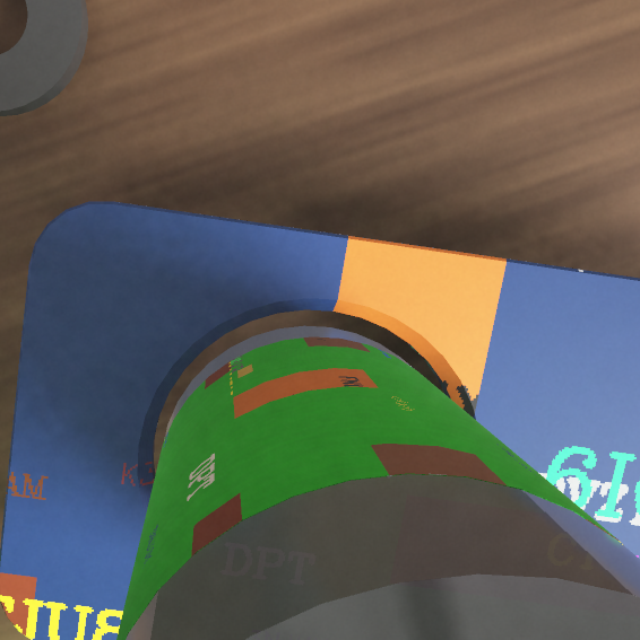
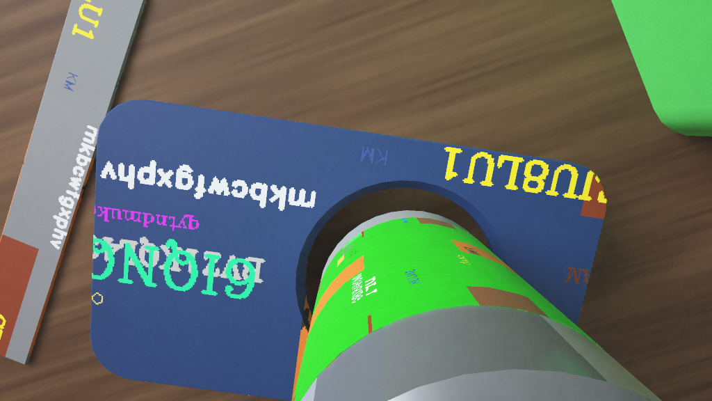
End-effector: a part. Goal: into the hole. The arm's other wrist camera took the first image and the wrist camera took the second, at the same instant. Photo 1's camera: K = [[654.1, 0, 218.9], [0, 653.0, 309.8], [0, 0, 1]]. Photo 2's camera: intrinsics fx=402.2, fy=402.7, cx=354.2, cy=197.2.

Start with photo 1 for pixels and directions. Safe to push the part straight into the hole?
Yes. It's lined up and straight, so push it straight in.
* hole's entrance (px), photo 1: (309, 468)
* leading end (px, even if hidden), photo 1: (303, 462)
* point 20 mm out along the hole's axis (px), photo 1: (332, 532)
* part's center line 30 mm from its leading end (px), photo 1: (341, 575)
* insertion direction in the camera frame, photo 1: [-0.01, -0.15, 0.99]
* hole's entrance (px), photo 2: (401, 285)
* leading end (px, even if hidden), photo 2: (406, 294)
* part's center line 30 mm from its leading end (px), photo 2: (429, 365)
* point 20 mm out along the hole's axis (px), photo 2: (413, 325)
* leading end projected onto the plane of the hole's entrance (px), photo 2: (405, 291)
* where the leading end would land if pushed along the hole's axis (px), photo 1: (302, 458)
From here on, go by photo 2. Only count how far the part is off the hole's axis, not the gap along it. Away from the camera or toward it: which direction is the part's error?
Away from the camera.
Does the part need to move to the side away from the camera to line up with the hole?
No
